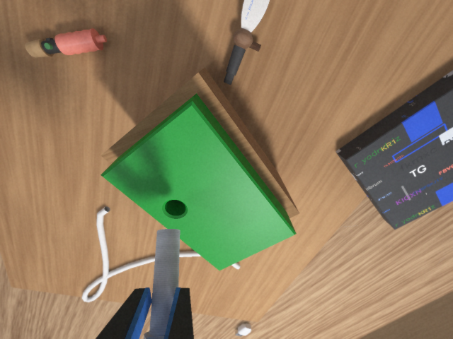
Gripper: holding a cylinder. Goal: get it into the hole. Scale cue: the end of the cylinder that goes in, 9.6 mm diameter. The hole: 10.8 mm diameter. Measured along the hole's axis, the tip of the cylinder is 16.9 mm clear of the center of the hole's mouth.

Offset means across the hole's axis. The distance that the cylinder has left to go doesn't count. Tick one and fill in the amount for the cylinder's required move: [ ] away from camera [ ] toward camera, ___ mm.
Away from camera, 3 mm
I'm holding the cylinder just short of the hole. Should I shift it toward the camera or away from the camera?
I should shift it away from the camera.
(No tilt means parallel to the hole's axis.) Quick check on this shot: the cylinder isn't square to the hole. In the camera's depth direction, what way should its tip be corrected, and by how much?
Away from the camera, 31.8°
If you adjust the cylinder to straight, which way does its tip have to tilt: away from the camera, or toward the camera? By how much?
Away from the camera, 31.8 degrees
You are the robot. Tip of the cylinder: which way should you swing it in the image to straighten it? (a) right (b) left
a
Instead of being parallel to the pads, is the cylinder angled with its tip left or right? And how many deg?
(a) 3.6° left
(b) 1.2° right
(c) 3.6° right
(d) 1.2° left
a
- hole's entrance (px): (174, 209)
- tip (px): (168, 230)
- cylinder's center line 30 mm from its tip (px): (164, 315)
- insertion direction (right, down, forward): [-0.03, -0.49, 0.87]
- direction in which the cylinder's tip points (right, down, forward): [-0.07, -0.89, 0.44]
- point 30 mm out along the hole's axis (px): (160, 262)
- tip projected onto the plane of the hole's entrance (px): (175, 205)
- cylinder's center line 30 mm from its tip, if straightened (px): (147, 307)
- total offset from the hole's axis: 3 mm
